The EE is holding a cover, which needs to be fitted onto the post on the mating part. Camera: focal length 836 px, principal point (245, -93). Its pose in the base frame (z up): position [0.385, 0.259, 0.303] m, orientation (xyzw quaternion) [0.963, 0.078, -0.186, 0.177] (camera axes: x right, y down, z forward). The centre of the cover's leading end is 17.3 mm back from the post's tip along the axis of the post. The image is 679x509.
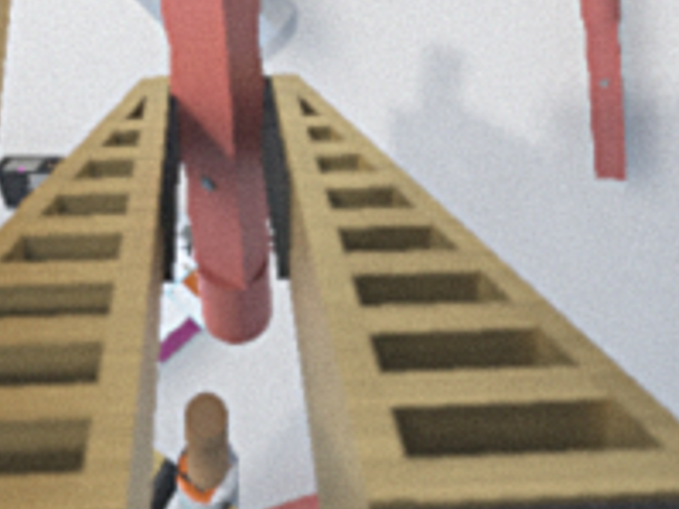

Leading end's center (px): (237, 311)
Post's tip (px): (205, 414)
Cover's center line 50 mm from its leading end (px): (221, 124)
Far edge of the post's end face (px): (205, 391)
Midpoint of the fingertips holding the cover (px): (220, 113)
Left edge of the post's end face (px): (183, 415)
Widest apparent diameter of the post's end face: 47 px
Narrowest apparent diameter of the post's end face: 44 px
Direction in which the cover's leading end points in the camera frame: [0.05, 0.85, 0.52]
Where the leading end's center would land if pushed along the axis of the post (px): (237, 361)
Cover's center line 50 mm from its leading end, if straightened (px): (237, 127)
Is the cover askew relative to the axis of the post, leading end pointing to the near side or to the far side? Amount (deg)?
Near side, 1.0 degrees
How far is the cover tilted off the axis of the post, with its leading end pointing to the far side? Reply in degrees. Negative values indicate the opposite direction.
-1.0
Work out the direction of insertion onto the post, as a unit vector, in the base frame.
[0.00, -0.98, -0.20]
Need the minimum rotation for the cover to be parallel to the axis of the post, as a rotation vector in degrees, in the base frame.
[0, 1, -3]
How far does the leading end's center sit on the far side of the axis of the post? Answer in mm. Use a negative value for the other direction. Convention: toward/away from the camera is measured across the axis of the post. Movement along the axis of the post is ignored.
10.1
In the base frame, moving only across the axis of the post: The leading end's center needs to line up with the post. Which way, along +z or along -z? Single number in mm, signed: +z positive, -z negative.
11.7
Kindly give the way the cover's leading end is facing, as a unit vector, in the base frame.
[0.05, -0.98, -0.21]
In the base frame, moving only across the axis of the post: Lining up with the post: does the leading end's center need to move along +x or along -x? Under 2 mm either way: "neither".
neither
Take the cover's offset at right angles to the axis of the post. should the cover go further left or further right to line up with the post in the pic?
further left
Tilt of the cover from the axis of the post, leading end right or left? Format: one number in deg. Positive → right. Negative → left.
2.9
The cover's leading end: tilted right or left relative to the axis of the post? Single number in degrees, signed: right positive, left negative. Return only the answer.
2.9
